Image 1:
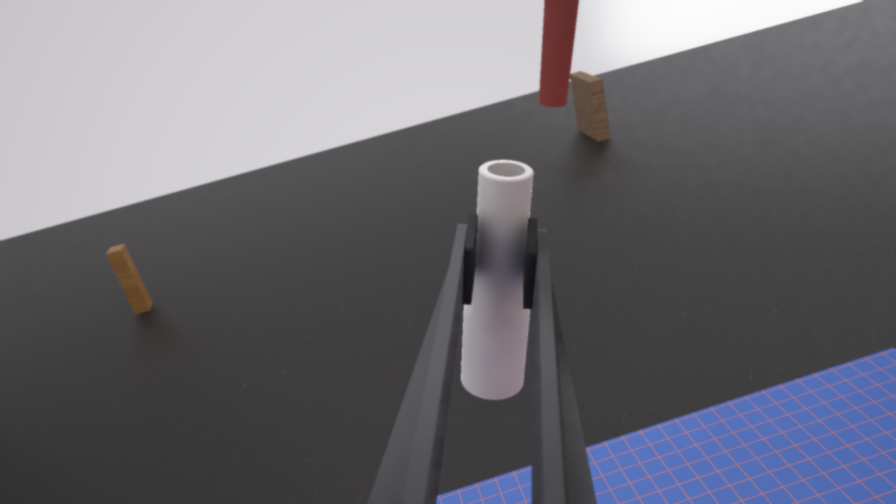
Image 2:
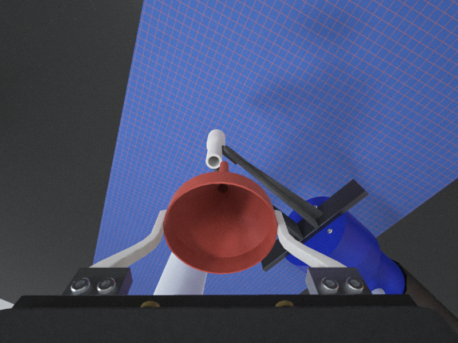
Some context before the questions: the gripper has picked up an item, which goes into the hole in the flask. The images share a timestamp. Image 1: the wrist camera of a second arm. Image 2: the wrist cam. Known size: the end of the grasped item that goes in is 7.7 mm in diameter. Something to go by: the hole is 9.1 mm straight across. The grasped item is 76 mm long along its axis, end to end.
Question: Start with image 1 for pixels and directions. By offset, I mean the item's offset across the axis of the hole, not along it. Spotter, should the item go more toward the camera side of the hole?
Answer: No

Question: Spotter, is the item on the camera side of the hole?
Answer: Yes

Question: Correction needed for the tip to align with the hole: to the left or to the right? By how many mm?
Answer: Left, 9.2 mm

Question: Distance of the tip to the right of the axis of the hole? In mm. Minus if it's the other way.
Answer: 9.2

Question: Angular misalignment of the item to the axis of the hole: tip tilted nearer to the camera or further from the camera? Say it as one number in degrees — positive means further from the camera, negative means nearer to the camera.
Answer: -1
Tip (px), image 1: (552, 103)
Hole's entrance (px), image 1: (506, 169)
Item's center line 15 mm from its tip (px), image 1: (558, 32)
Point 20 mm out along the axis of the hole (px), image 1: (511, 84)
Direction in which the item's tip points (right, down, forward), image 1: [-0.02, 0.88, 0.48]
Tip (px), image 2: (224, 164)
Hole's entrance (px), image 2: (213, 161)
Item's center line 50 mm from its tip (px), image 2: (222, 201)
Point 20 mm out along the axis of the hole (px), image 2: (212, 172)
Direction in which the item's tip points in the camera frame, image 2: [0.01, -0.42, 0.91]
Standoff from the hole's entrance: 17.2 mm
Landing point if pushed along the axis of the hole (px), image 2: (224, 156)
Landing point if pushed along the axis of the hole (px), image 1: (545, 176)
